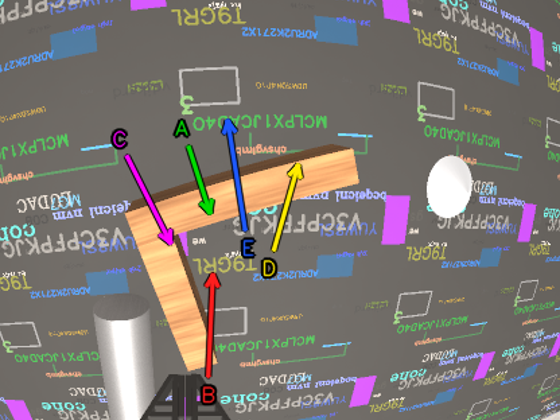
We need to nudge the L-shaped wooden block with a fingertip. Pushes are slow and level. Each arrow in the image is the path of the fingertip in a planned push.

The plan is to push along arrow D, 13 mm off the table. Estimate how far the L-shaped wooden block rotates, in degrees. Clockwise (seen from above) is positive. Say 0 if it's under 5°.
-11
